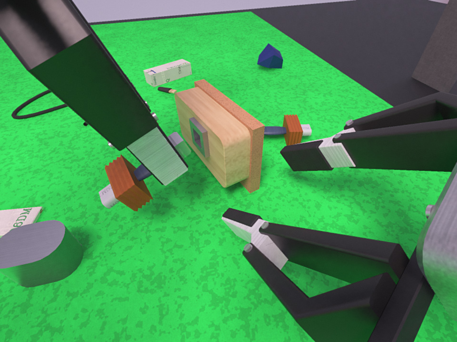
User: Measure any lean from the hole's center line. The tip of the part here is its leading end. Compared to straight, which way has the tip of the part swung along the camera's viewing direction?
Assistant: Toward the camera
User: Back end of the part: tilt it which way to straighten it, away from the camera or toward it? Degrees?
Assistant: Toward the camera, 12°
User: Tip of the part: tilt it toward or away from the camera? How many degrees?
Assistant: Away, 12°
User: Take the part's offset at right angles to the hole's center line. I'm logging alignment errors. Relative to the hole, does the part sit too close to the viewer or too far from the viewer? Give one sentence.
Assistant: It sits too close to the viewer.
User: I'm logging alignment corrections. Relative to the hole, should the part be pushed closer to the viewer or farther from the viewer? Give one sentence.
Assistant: It should be pushed farther from the viewer.
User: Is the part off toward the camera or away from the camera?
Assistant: toward the camera
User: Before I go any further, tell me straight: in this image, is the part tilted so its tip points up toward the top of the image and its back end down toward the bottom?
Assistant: Yes
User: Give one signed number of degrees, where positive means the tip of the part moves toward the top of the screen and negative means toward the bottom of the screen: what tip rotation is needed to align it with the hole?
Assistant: -17
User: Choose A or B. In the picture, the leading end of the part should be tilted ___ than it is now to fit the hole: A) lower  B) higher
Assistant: A
